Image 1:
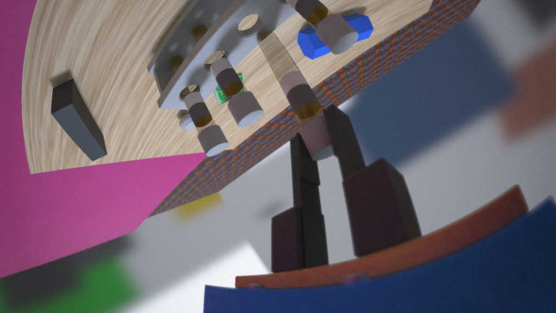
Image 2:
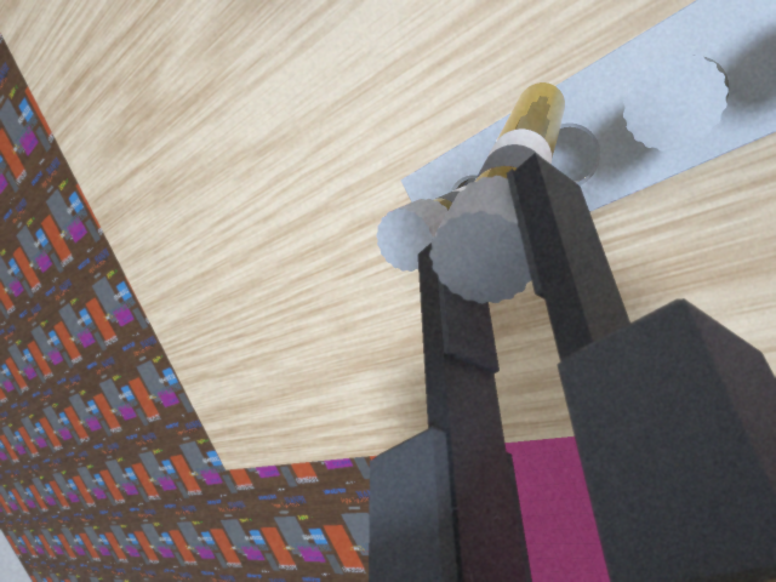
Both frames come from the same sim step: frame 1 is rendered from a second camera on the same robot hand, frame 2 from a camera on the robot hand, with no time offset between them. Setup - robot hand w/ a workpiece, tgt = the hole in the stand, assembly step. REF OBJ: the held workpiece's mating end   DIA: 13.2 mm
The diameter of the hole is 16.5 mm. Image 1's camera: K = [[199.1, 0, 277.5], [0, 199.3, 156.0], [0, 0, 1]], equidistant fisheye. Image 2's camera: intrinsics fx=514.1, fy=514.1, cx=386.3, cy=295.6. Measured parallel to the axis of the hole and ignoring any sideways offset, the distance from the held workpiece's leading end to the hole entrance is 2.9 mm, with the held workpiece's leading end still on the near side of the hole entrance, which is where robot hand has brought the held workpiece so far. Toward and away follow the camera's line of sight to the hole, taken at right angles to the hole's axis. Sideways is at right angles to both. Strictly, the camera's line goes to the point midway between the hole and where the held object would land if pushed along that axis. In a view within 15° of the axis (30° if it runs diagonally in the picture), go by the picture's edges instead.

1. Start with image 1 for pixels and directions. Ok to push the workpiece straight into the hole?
No. Tilt the workpiece's tail end 5° right and 15° farther from the camera, pivoting on its tip. Shift the workpiece 2.2 mm left and 15.9 mm closer to the camera. Then slide it straight in.
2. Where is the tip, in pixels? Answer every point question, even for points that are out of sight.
(266, 38)
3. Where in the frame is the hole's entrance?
(251, 26)
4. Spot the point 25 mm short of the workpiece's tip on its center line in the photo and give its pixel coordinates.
(279, 59)
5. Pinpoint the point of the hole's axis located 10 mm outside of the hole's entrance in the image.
(259, 35)
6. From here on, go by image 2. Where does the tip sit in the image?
(540, 106)
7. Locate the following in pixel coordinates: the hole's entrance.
(566, 156)
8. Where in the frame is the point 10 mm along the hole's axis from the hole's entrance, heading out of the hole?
(558, 161)
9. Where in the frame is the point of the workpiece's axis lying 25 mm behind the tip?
(530, 133)
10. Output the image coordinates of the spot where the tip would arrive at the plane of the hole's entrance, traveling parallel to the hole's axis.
(543, 105)
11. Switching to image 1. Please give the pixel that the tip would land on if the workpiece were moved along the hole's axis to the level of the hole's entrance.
(264, 35)
